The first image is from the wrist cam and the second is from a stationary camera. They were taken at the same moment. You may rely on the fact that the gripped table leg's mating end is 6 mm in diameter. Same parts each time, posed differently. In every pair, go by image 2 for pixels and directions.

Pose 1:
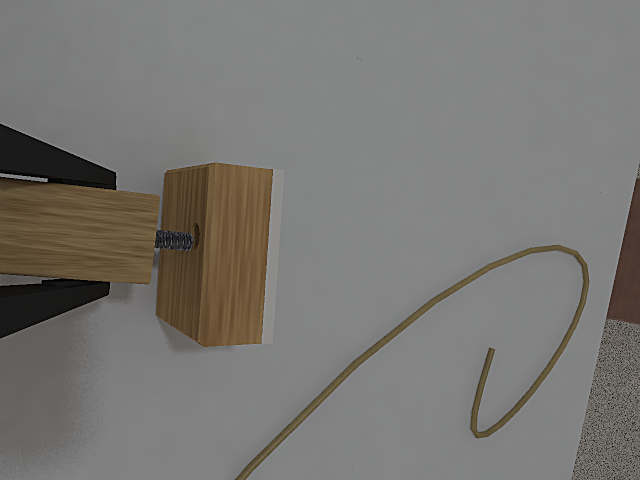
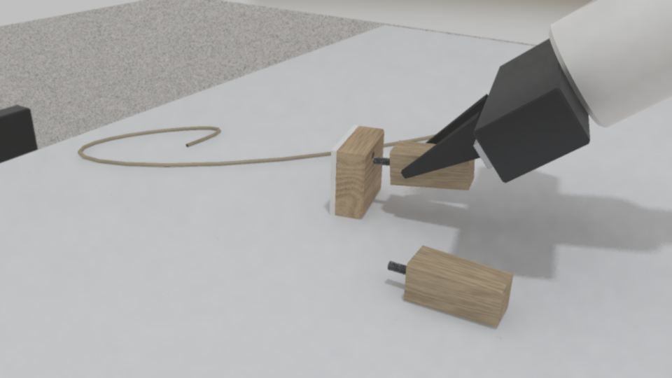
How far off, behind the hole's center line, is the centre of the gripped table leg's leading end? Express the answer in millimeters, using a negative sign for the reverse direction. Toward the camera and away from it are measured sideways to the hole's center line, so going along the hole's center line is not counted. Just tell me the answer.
3
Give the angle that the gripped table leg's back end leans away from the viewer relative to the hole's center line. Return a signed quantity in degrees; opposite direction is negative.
-4.5
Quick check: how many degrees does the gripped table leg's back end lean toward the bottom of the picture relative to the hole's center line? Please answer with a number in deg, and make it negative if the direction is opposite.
-3.1
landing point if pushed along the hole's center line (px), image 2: (373, 160)
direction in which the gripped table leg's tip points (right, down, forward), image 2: [-0.93, -0.10, 0.35]
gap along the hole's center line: 0 mm

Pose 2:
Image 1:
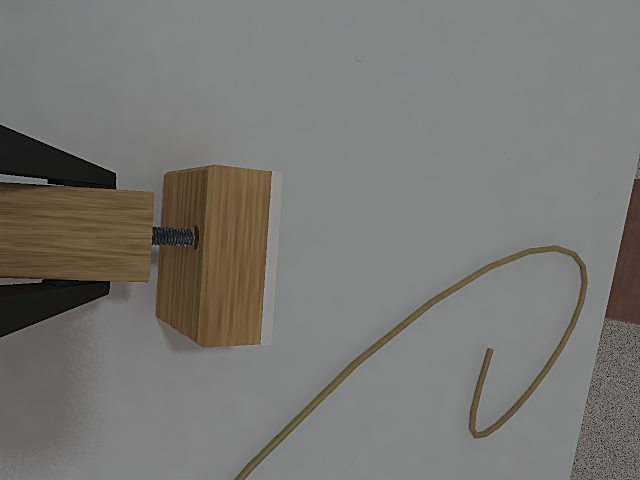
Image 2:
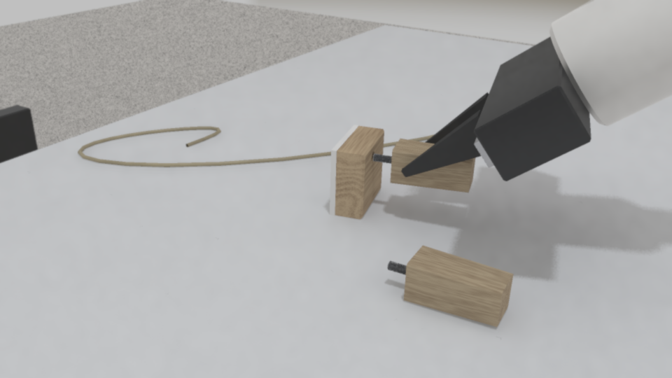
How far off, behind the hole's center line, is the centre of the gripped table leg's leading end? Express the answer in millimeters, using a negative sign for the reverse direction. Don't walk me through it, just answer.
0
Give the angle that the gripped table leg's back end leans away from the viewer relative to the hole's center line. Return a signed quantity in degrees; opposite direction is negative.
0.0
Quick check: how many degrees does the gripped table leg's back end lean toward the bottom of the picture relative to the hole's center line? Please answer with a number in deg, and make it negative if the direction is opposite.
0.0
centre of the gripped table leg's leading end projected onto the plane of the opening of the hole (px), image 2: (372, 157)
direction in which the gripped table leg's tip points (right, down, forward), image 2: [-0.95, -0.15, 0.27]
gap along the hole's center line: 1 mm
